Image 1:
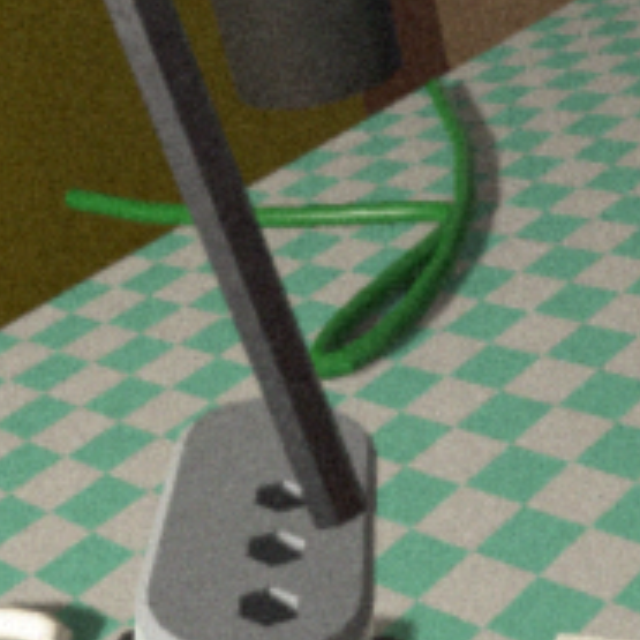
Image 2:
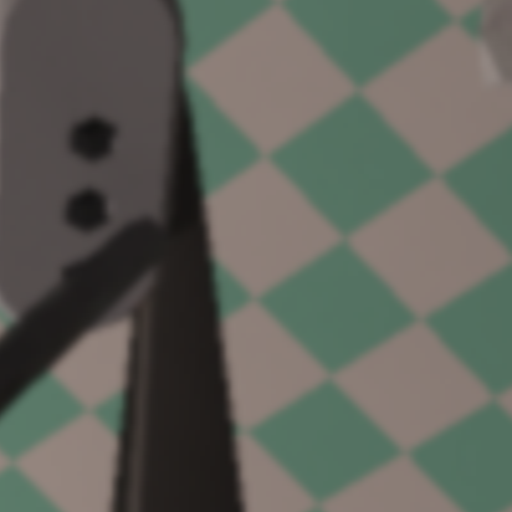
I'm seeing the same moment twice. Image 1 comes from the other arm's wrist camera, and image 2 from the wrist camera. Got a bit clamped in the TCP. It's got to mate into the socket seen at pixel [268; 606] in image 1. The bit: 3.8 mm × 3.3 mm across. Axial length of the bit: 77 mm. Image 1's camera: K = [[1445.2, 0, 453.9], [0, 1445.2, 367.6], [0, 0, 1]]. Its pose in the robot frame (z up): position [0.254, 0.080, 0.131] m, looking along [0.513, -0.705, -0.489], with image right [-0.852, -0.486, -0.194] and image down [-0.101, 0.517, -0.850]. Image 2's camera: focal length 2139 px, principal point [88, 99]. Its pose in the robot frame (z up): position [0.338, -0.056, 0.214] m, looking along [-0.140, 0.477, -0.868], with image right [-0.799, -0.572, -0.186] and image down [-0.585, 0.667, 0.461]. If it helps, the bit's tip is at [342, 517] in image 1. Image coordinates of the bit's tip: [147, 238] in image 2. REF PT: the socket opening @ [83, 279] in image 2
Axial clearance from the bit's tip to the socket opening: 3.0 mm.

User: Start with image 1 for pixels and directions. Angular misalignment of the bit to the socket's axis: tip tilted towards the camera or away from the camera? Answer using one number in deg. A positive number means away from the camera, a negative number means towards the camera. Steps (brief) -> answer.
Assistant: If it were straight, the bit would be seen about 57° from end-on
It's seen about 73° from end-on
Its back end leans 73 - 57 = 16° away from the camera, so its tip points towards the camera
So: -16
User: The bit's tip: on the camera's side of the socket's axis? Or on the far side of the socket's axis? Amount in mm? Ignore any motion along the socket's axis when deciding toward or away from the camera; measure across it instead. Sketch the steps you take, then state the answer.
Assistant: Image 1: tip at [342, 517], socket at [268, 606]
Image 2: tip at [147, 238], socket at [83, 279]
Let g be the gap along the axis, d the offset away from image 1's camera, and s the offset to the right in image 1
s ≈ 4.4 mm
In image 1 it looks 5.5 mm out along the axis: 0.8 g + 0.6 d - 0.02 s = 5.5
In image 2 it looks -2.3 mm out along the axis: 0.53 g - 0.84 d + 0.13 s = -2.3
Solving: g = 3.0 mm, d = 5.3 mm
So: Far side, 5.3 mm
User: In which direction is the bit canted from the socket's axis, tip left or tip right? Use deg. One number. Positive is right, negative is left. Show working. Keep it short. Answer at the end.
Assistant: Tip at [342, 517]
30 mm back along its center line: [161, 56]
If it were straight, that would be at [361, 44]
The difference has a component of 205.7 px left
At about 18.17 px/mm, that's 205.7 / 18.17 = 11.3 mm
Its back end leans asin(11.3 / 30) = 22° that way, so its tip points right
So: 22
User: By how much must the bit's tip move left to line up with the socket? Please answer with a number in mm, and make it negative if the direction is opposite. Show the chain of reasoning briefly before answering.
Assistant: Tip at [342, 517], socket at [268, 606]
Gap along the axis ≈ 3.0 mm
Pushed straight in, it lands at [341, 556]
Its miss has a component of 71.7 px right
Scale that way ≈ 16.24 px/mm
Offset = 71.7 / 16.24 = 4.4 mm
So: 4.4
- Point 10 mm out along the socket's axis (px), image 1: [269, 464]
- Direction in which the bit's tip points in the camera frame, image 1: [0.33, 0.91, 0.23]
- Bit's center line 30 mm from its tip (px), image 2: [14, 361]
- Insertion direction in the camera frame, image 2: [-0.08, -0.45, 0.89]
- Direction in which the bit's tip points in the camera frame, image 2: [0.30, -0.19, 0.94]
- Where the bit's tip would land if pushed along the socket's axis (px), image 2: [142, 218]
